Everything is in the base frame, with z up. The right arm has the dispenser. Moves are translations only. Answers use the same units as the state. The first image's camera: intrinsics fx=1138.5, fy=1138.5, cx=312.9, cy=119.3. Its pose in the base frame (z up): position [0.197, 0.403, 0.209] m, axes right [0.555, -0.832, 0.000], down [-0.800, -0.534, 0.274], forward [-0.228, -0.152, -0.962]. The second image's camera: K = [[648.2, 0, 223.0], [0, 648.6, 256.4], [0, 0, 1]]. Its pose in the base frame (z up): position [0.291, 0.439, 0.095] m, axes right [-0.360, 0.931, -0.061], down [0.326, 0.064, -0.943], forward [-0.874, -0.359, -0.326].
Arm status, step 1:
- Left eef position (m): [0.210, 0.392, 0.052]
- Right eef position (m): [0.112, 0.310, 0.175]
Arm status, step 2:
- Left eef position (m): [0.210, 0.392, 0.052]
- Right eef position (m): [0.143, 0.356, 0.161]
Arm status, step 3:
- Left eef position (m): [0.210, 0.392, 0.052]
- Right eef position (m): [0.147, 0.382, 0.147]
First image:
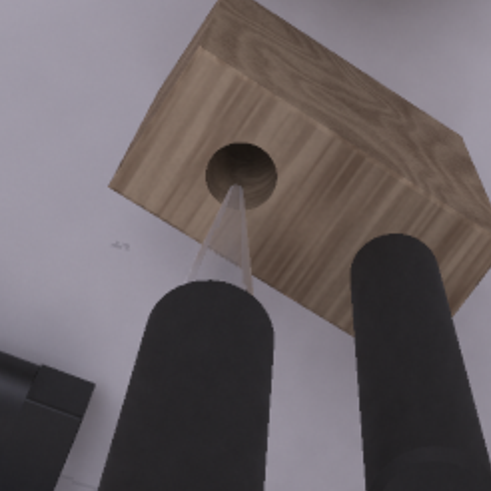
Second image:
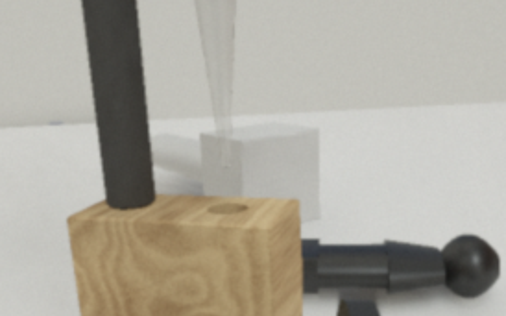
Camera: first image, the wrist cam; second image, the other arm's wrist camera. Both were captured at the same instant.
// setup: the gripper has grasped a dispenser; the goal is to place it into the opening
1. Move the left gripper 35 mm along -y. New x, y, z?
[0.210, 0.357, 0.052]
